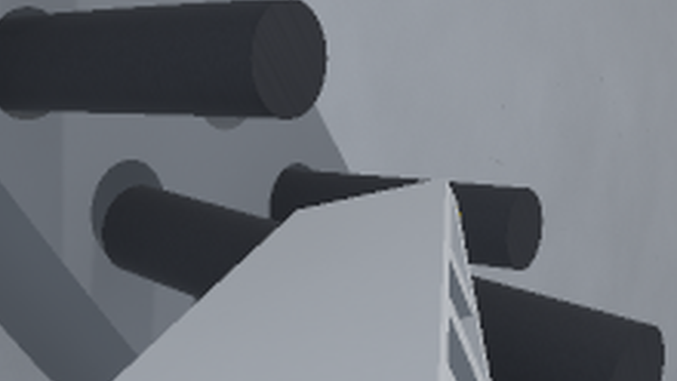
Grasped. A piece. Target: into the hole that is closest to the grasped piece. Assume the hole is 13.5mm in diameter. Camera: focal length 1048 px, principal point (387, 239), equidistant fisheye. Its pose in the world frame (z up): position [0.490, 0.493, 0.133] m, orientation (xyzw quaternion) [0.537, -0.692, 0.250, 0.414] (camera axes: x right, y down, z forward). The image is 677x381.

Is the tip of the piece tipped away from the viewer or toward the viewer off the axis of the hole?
away
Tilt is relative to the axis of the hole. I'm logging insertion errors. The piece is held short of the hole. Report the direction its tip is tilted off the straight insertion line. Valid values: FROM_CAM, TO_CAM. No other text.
FROM_CAM
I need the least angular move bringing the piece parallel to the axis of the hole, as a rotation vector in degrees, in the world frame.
[8, 4, 0]
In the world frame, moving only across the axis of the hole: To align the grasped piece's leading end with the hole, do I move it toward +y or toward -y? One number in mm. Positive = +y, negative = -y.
-1
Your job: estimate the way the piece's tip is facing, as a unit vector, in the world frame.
[0.07, -0.13, -0.99]
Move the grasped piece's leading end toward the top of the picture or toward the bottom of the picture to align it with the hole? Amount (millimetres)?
up, 2 mm
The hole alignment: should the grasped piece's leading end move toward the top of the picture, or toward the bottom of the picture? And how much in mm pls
up, 2 mm
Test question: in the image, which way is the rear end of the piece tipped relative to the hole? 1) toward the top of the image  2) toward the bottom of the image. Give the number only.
2
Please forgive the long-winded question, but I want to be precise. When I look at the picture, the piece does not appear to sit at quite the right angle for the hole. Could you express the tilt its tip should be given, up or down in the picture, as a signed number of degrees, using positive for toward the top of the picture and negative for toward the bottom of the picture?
-7°
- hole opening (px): (129, 210)
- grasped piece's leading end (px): (137, 228)
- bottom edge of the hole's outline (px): (123, 262)
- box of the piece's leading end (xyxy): [101, 184, 171, 270]
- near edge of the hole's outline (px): (91, 205)
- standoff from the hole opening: 2 mm
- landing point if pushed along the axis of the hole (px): (126, 226)
